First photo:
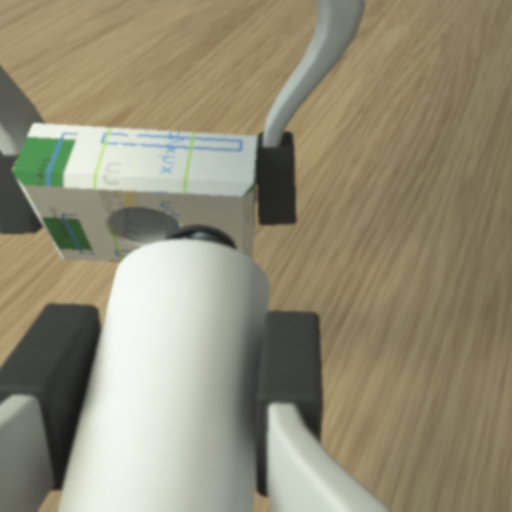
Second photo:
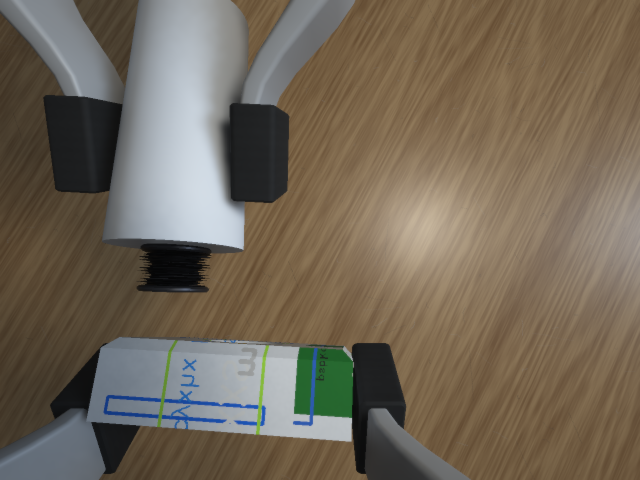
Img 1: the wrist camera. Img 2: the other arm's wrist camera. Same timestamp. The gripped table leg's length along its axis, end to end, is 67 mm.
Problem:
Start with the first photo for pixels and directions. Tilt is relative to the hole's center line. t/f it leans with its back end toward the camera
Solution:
true

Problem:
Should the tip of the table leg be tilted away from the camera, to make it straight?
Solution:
No

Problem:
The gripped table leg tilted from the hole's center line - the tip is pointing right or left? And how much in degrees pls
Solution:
1° right

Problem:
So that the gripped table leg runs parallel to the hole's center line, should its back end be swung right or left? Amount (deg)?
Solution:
1° right

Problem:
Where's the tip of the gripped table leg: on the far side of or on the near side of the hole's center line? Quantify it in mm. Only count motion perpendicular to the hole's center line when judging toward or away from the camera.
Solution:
13.8 mm to the near side

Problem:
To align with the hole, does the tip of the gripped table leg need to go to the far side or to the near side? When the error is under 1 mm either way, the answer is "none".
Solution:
Far side
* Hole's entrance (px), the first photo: (144, 228)
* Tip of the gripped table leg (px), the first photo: (200, 246)
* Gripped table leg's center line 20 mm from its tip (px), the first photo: (187, 333)
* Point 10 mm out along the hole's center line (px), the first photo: (136, 265)
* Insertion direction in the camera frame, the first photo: [0.01, -0.78, 0.63]
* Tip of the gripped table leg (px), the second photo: (173, 291)
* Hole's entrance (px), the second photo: (247, 342)
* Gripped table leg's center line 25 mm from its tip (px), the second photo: (182, 185)
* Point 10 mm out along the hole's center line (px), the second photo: (251, 301)
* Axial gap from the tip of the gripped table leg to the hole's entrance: 10.5 mm
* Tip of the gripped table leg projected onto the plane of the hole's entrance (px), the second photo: (166, 339)
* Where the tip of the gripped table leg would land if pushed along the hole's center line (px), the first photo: (206, 205)
